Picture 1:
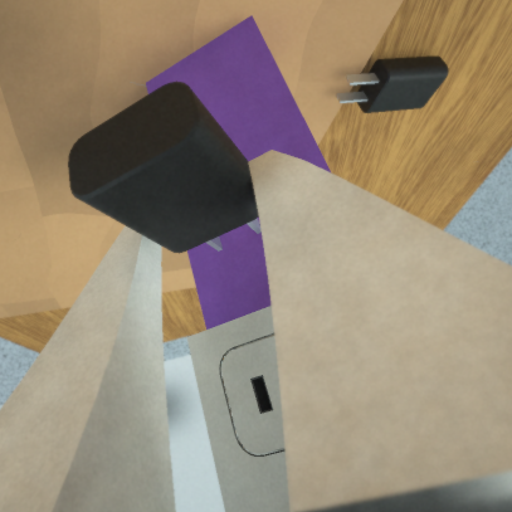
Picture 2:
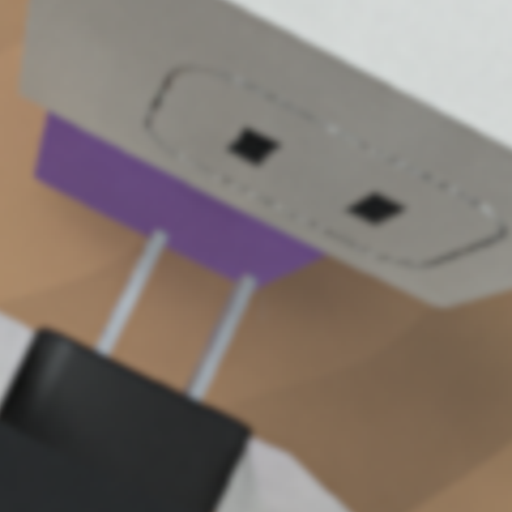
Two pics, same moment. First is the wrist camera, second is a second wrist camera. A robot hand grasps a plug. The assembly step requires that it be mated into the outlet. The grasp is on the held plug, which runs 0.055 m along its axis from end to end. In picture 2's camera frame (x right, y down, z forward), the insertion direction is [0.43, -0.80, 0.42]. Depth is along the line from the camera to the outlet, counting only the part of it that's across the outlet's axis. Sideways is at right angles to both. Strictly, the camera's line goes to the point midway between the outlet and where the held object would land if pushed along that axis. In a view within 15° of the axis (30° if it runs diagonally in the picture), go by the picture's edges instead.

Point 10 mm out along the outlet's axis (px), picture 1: [272, 385]
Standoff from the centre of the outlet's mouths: 1.2 mm
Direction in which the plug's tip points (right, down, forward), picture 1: [0.49, 0.36, 0.79]
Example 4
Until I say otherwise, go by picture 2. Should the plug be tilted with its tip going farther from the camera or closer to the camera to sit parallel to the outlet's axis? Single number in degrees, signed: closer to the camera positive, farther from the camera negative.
0
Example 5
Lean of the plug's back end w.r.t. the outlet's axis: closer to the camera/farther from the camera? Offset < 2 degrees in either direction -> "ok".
ok
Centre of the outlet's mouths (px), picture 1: [285, 386]
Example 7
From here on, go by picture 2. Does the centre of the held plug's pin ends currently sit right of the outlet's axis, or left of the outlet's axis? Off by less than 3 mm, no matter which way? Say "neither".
Left
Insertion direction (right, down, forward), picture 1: [0.49, 0.36, 0.79]
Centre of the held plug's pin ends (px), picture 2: [203, 256]
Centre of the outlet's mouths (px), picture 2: [314, 179]
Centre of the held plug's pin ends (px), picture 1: [237, 232]
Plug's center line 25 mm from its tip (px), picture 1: [198, 200]
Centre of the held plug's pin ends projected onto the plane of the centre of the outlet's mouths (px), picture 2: [207, 248]
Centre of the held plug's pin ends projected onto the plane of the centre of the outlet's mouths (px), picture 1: [239, 234]
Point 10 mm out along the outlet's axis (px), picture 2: [270, 277]
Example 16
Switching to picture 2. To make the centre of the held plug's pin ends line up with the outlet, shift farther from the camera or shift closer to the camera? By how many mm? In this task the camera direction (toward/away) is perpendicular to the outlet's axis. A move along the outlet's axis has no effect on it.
42.3 mm closer
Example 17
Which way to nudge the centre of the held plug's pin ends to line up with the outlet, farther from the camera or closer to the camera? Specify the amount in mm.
42.3 mm closer
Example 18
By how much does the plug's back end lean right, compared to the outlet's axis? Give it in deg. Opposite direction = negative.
0
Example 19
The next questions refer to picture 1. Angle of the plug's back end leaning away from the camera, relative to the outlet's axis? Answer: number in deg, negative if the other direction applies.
0
